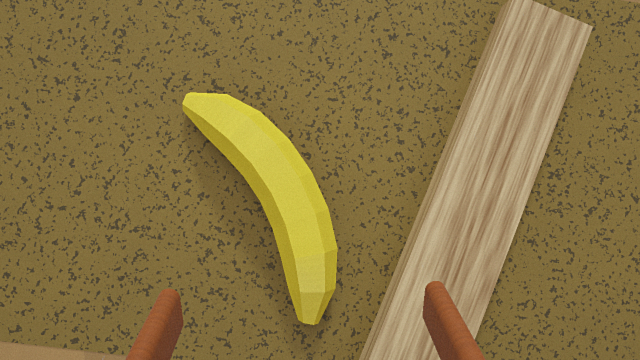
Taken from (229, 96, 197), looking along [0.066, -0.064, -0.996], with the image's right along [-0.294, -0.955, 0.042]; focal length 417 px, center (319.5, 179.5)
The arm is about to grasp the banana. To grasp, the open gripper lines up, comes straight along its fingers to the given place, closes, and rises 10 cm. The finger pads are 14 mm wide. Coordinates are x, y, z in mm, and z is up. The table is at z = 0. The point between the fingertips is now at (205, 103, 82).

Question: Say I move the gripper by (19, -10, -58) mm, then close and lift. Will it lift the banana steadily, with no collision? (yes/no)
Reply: no
